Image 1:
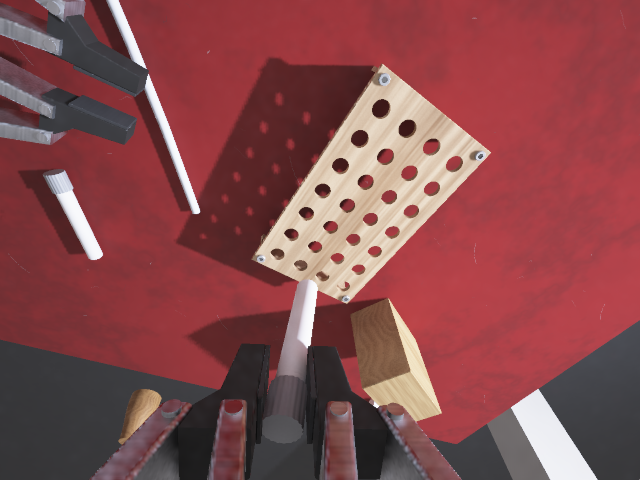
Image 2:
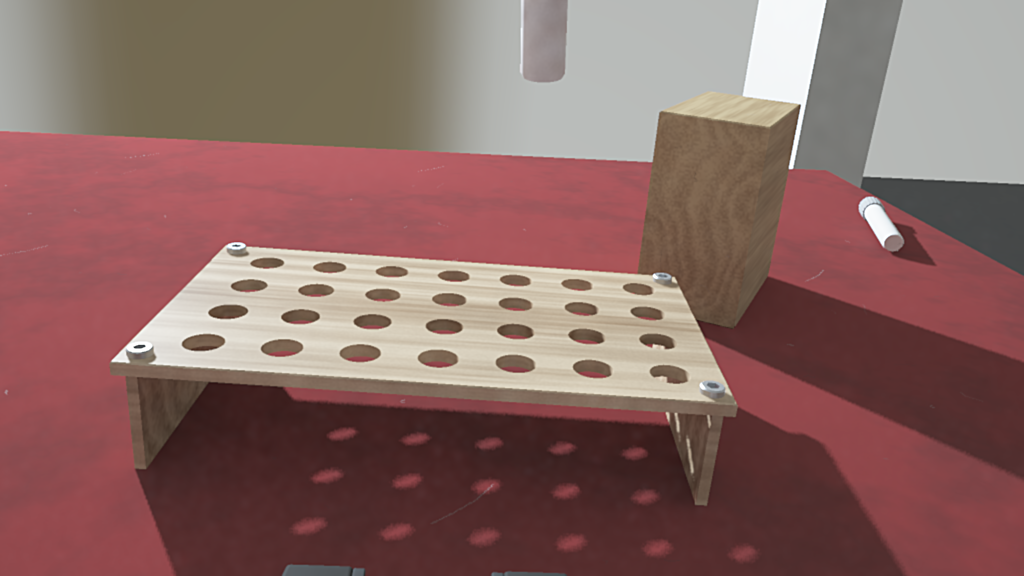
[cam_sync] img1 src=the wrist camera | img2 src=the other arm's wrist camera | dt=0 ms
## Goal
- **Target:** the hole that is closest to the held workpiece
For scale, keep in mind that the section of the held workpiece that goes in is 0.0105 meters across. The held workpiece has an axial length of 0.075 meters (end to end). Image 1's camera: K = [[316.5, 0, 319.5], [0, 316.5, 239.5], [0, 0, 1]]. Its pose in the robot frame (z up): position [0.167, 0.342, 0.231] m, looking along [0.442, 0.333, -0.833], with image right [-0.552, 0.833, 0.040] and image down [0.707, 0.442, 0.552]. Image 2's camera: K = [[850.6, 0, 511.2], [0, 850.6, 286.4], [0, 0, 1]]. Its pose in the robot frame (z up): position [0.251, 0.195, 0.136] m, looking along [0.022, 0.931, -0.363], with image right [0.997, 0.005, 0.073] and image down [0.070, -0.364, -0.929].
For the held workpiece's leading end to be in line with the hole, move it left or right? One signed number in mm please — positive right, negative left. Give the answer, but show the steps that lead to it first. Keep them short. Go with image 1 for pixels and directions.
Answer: Leading end at x=307, y=287, hole at x=306, y=213
Gap along the axis ≈ 75.6 mm
Pushed straight in, it lands at x=306, y=215
Its miss has a component of 0.3 px right
Scale that way ≈ 1.41 px/mm
Offset = 0.3 / 1.41 = 0.2 mm
Answer: -0.2

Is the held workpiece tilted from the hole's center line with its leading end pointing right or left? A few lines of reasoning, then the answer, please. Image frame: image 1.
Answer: Leading end at x=307, y=287
50 mm back along its center line: x=293, y=362
If it were straight, that would be at x=308, y=376
The difference has a component of 14.5 px left
At about 2.68 px/mm, that's 14.5 / 2.68 = 5.4 mm
Its back end leans asin(5.4 / 50) = 6° that way, so its leading end points right
Answer: Right

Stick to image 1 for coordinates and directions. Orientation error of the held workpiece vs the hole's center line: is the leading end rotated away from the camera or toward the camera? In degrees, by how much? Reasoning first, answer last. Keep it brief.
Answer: Leading end at x=307, y=287
50 mm back along its center line: x=293, y=362
If it were straight, that would be at x=308, y=376
The difference has a component of 11.7 px toward the camera
At about 1.63 px/mm, that's 11.7 / 1.63 = 7.2 mm
Its back end leans asin(7.2 / 50) = 8° that way, so its leading end points away from the camera
Answer: Away, 8°

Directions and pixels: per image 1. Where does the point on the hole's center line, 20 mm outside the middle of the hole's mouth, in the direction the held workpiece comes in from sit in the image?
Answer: x=306, y=228

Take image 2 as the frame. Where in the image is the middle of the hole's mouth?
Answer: x=515, y=363

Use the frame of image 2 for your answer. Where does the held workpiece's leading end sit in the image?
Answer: x=542, y=76

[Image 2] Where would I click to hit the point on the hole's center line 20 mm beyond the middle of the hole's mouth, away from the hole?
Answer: x=521, y=294

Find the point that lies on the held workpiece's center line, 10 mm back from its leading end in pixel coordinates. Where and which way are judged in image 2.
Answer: x=543, y=33

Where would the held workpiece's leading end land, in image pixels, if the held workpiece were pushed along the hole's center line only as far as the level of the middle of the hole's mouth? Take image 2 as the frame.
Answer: x=518, y=362
